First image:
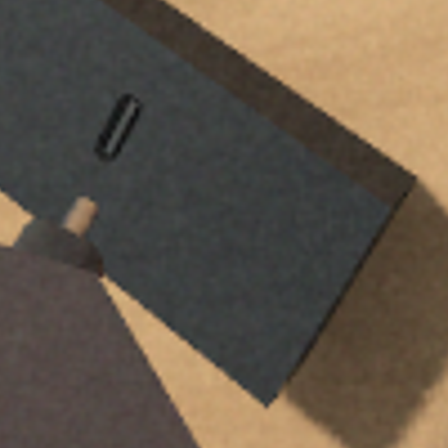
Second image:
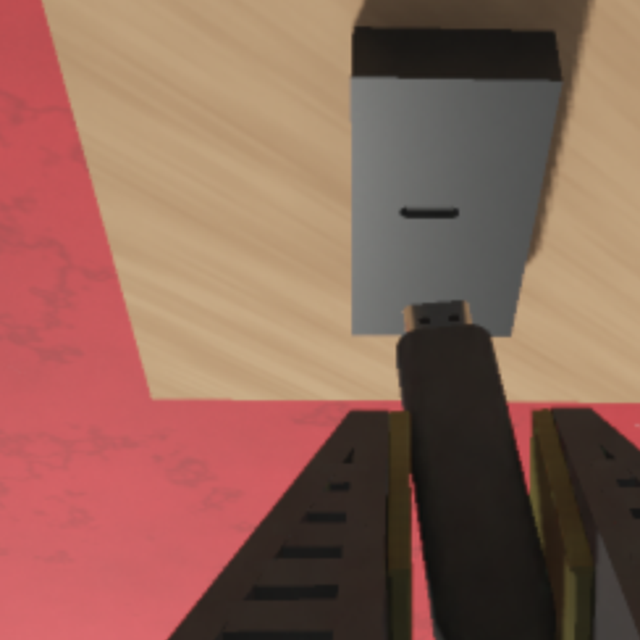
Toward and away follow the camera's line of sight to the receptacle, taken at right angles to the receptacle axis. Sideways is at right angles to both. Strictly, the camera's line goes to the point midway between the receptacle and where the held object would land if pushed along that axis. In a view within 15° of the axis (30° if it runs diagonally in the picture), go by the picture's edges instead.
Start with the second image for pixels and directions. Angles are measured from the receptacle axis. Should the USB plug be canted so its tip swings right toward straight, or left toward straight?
Right
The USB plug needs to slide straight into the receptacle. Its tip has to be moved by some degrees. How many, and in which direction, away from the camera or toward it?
13 degrees, toward the camera.
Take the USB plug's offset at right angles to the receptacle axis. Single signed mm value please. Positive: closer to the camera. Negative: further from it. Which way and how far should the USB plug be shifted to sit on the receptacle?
-6.2
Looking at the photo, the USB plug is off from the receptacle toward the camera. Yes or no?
Yes
